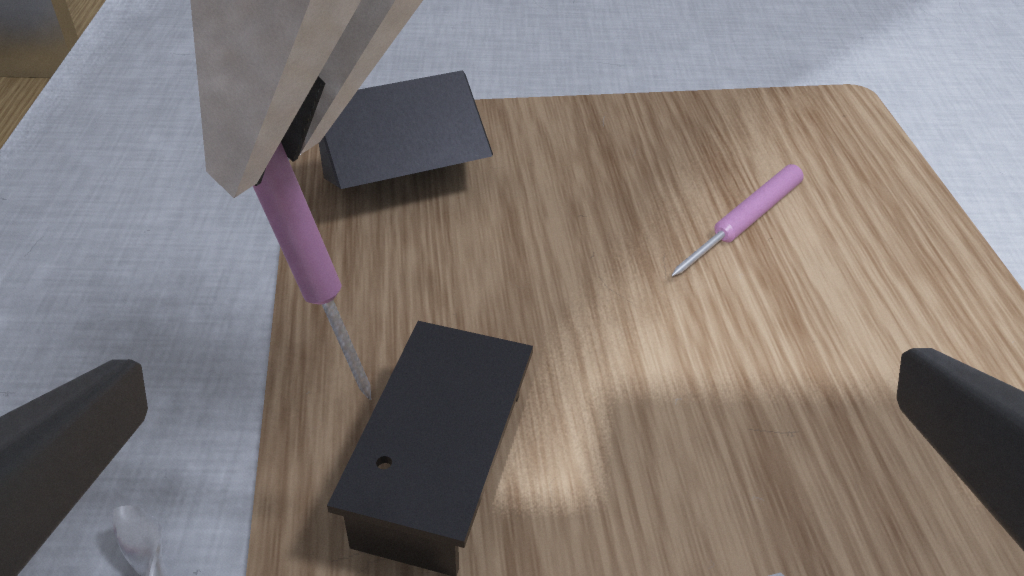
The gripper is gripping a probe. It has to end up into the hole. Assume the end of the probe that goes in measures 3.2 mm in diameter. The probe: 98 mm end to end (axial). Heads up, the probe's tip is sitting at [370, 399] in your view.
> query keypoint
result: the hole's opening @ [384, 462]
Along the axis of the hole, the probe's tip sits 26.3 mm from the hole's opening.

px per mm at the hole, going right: 3.4
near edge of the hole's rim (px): [384, 469]
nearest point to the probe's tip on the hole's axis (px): [377, 407]
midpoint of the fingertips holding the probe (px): [263, 160]
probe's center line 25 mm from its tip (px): [340, 331]
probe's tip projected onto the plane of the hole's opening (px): [377, 454]

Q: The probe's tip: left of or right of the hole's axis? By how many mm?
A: 1.6 mm left

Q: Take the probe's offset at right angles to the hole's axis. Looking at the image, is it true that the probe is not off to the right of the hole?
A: Yes

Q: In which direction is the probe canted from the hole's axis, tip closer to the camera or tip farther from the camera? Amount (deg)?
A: 12° closer
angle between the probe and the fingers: 45°

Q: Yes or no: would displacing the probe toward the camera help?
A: Yes
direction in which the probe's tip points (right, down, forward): [0.24, 0.80, 0.55]

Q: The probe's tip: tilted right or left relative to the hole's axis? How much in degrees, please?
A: 13° right

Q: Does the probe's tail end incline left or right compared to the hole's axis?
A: left
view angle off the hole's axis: 36°
